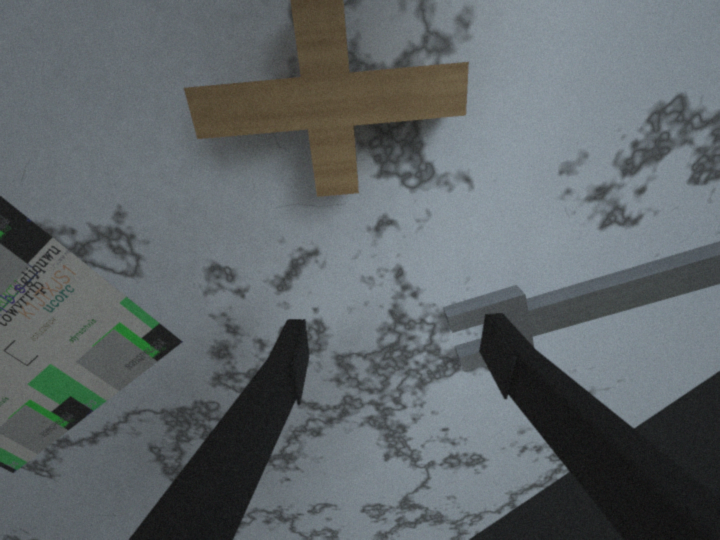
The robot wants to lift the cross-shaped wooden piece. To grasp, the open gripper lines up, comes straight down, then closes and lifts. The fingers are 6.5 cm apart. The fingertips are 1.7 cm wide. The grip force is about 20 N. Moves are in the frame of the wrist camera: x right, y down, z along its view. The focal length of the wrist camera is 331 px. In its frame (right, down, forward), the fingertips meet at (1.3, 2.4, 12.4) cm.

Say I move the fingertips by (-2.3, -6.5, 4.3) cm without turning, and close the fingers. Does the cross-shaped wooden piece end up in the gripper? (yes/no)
yes

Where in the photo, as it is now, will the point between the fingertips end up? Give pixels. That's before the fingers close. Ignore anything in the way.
(340, 189)
